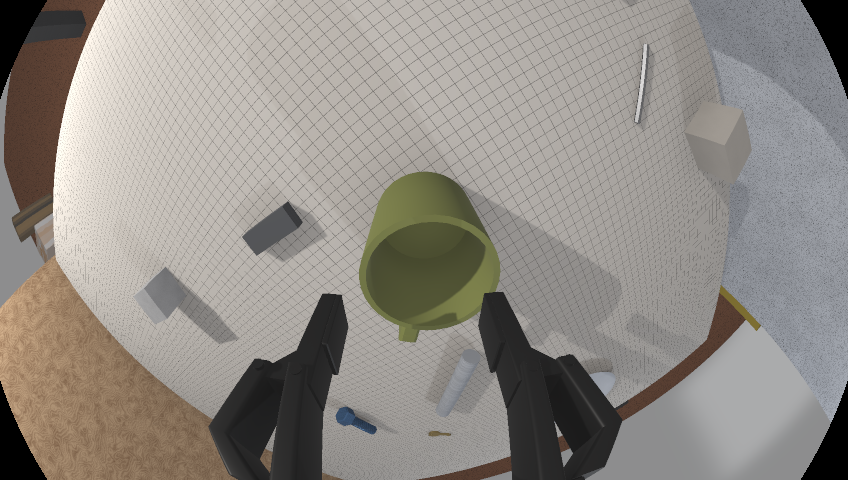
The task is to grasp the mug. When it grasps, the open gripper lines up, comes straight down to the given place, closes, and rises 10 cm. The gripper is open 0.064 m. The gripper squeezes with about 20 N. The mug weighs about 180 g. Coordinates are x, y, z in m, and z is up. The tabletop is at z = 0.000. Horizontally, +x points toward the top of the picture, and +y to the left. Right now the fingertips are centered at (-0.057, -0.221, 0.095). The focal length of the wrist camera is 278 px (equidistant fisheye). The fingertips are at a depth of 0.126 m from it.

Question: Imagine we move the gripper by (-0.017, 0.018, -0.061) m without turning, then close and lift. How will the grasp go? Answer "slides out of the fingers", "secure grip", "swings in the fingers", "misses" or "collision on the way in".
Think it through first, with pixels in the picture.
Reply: Open fingertips: (341, 268) and (434, 268)
Their height above the table: 0.034 m
Way in: a finger hits the mug at (439, 324).
Answer: collision on the way in
